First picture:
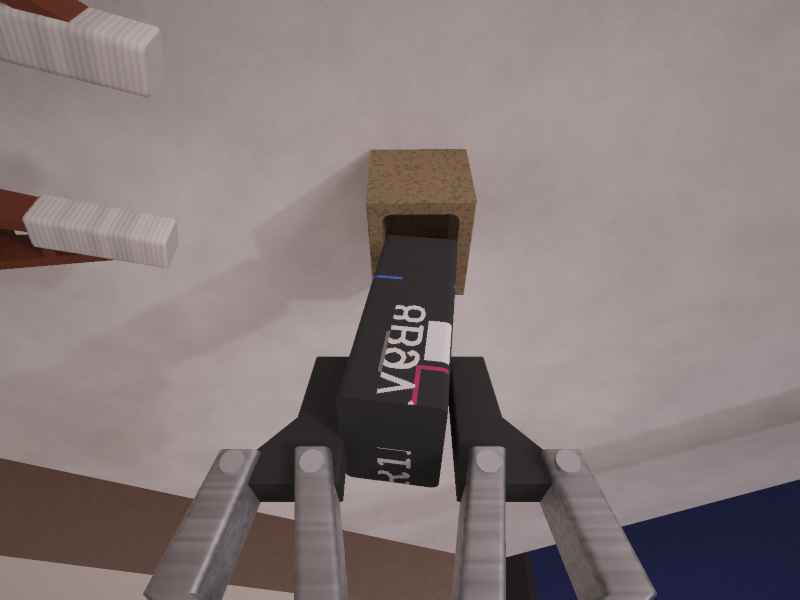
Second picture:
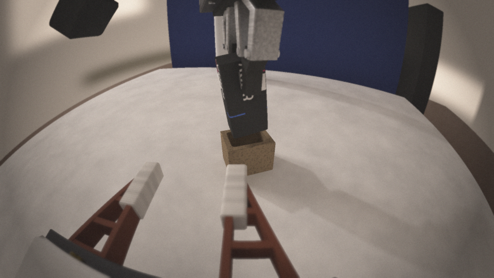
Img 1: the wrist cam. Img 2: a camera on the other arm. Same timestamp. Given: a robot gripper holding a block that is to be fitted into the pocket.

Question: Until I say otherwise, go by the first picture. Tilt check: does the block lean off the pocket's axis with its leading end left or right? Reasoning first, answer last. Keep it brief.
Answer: Leading end at [419, 277]
50 mm back along its center line: [396, 413]
If it were straight, that would be at [426, 432]
The difference has a component of 28.0 px left
At about 4.52 px/mm, that's 28.0 / 4.52 = 6.2 mm
Its tail end leans asin(6.2 / 50) = 7° that way, so its leading end points right
=> Right

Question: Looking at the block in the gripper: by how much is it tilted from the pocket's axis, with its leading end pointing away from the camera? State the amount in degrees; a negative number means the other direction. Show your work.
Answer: If it were straight, the block would be seen about 44° from end-on
It's seen about 36° from end-on
Its tail end leans 44 - 36 = 8° closer to the camera, so its leading end points farther from the camera
=> 8

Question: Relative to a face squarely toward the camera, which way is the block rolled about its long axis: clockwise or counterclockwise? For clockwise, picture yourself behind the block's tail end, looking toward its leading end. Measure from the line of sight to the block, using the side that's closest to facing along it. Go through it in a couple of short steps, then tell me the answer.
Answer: Across its leading end, its midline runs from [385, 274] to [454, 280]
Square to the camera, that would run from [385, 271] to [453, 283]
So it's rolled about 6° counterclockwise
=> Counterclockwise
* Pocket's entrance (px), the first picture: [419, 253]
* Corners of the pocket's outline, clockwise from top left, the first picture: [381, 214], [460, 214], [452, 287], [385, 287]
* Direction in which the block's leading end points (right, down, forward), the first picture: [0.13, -0.63, 0.77]
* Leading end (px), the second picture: [247, 126]
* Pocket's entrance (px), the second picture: [246, 136]
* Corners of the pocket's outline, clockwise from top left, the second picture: [225, 132], [258, 127], [268, 140], [232, 147]
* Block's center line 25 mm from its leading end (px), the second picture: [244, 99]
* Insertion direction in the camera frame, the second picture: [0.01, 0.83, 0.55]
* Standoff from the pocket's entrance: 9.9 mm
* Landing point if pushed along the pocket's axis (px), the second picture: [247, 136]
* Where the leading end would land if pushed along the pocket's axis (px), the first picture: [418, 255]

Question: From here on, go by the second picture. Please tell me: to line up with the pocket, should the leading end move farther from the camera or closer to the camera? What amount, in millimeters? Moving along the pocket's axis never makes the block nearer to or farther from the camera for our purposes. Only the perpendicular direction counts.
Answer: 0.1 mm farther

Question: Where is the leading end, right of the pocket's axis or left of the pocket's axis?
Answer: Right

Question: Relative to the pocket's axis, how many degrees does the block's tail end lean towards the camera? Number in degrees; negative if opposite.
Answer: 10

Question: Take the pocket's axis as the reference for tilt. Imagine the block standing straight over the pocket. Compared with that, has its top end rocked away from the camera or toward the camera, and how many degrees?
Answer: Toward the camera, 10 degrees.
